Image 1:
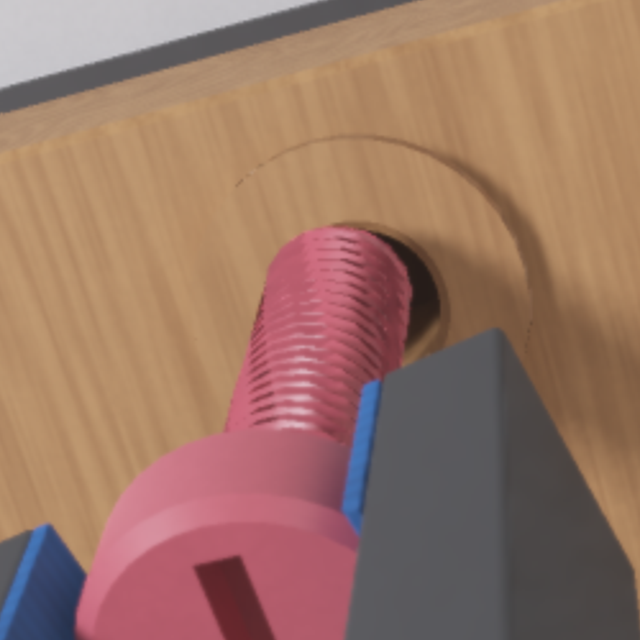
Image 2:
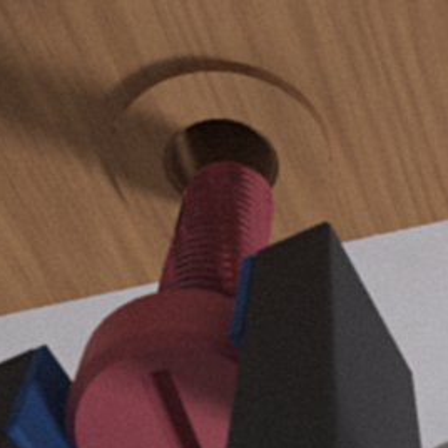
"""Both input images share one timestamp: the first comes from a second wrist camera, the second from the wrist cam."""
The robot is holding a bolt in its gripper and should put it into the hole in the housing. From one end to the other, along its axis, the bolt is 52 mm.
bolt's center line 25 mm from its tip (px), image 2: [209, 297]
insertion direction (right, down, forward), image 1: [0.02, -0.35, 0.94]
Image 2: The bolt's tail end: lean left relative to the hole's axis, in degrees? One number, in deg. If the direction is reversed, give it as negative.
3
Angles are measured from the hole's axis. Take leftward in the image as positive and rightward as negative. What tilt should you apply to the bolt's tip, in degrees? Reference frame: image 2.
3°
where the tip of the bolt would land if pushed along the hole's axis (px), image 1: [345, 279]
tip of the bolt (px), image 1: [339, 290]
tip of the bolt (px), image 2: [229, 201]
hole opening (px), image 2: [221, 164]
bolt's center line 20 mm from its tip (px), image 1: [314, 409]
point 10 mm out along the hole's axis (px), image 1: [345, 339]
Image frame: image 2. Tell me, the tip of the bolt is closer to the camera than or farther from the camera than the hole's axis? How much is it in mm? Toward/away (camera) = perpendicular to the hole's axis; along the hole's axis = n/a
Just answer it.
2 mm farther
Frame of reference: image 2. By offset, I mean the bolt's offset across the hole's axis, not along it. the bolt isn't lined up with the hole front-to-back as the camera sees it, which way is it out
back, away from the camera
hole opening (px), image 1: [359, 311]
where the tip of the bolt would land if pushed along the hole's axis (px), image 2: [231, 181]
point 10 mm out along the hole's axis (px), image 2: [216, 214]
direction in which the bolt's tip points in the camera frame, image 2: [0.00, -0.56, 0.83]
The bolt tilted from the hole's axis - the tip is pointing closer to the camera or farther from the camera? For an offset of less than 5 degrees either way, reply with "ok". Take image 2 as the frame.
farther
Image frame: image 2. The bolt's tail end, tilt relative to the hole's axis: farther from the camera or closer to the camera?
closer
